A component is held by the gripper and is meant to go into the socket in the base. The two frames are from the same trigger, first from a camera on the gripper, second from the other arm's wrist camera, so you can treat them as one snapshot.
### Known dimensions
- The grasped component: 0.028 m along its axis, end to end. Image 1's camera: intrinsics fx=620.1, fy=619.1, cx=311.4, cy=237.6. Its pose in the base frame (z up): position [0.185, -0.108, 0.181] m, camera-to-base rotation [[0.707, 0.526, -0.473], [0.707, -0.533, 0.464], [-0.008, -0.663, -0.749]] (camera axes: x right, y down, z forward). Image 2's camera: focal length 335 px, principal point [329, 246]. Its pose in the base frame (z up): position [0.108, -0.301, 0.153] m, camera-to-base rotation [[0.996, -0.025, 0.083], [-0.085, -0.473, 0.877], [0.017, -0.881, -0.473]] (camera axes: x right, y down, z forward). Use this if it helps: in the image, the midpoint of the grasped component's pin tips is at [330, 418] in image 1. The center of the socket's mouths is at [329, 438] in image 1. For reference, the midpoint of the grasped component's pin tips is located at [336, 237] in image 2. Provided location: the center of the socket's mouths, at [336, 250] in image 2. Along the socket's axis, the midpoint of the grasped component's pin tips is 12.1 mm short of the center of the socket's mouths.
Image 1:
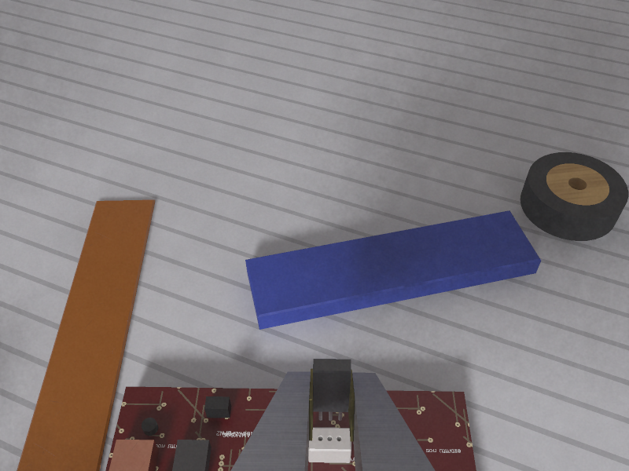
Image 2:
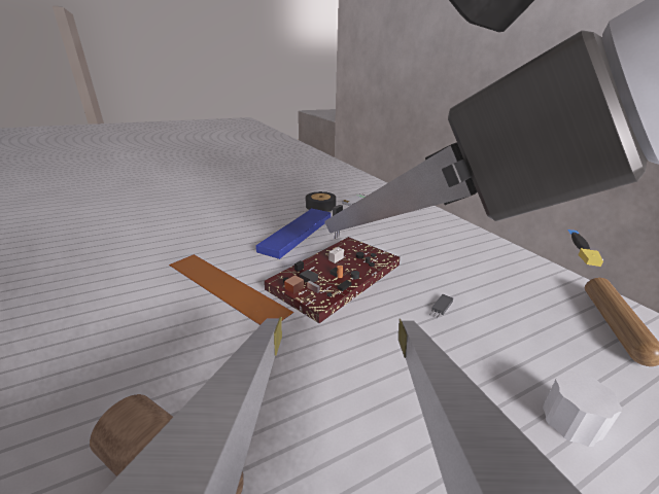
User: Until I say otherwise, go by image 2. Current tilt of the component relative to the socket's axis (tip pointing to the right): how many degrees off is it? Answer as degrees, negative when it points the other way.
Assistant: 0
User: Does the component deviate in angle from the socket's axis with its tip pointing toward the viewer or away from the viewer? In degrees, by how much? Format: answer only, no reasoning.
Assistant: 0 degrees
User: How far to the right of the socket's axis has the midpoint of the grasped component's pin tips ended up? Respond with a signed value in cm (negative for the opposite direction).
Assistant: 0.00
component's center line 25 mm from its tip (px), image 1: [331, 370]
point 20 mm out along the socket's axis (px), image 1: [330, 404]
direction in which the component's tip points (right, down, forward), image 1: [0.01, 0.66, 0.75]
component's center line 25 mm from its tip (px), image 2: [337, 209]
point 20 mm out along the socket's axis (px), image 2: [337, 228]
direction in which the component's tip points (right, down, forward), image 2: [-0.02, 0.88, 0.47]
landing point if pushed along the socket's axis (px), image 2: [336, 250]
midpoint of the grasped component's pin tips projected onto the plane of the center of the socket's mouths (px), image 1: [329, 438]
